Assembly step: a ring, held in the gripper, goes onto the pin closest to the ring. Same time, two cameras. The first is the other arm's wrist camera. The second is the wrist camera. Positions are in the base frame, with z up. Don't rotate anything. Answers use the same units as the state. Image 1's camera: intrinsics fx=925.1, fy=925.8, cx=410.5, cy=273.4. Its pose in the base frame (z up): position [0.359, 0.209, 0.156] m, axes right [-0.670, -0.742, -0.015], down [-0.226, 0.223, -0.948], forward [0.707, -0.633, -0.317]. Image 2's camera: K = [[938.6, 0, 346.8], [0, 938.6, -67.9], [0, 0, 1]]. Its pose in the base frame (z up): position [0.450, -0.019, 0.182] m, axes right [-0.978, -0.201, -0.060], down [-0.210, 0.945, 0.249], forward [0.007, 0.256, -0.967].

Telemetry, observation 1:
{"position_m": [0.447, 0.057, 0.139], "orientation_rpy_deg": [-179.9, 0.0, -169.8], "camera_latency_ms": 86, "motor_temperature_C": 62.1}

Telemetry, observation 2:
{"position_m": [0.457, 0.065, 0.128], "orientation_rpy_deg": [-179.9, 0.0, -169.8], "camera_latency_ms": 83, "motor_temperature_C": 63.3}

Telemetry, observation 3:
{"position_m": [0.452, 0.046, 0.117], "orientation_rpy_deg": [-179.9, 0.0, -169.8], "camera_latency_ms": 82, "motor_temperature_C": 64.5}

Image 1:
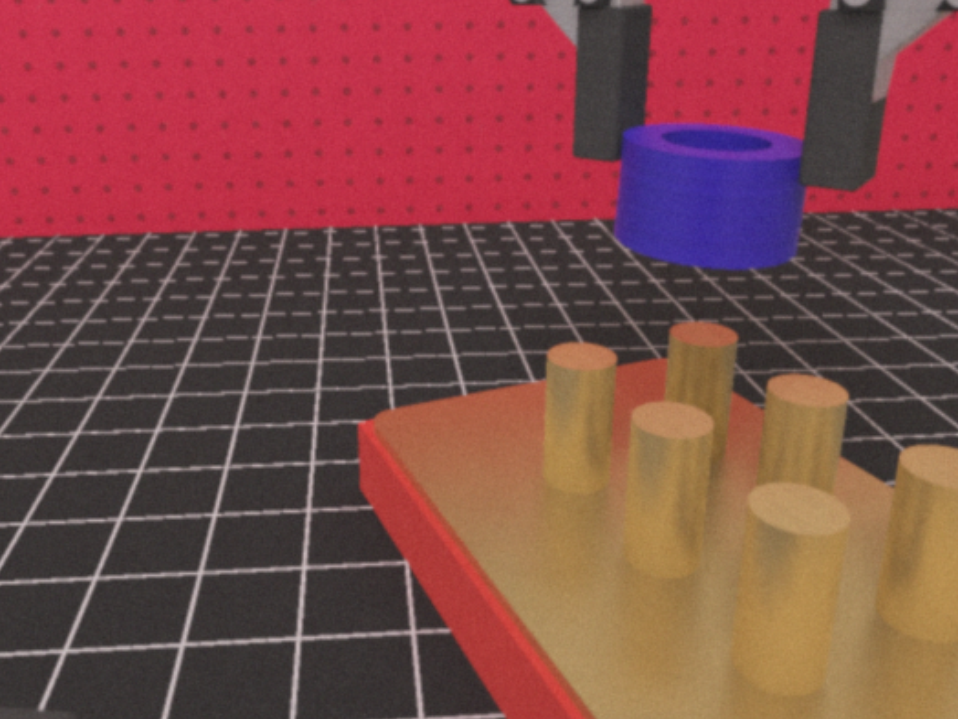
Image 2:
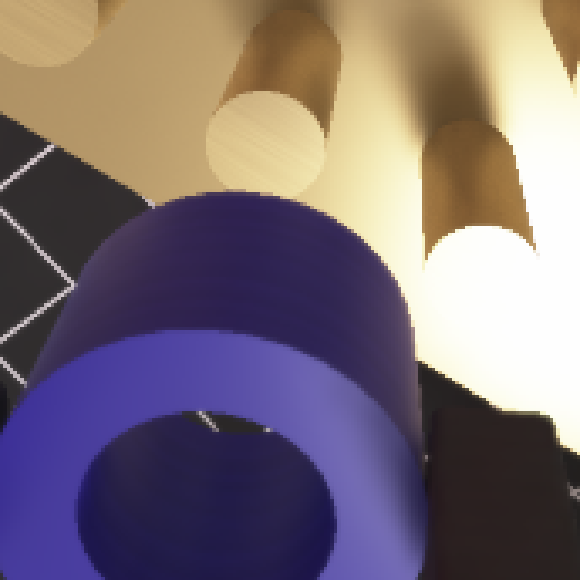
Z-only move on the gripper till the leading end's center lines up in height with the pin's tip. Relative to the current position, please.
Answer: [0.000, 0.000, -0.041]
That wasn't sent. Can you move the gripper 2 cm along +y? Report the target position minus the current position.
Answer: [0.000, 0.020, 0.000]
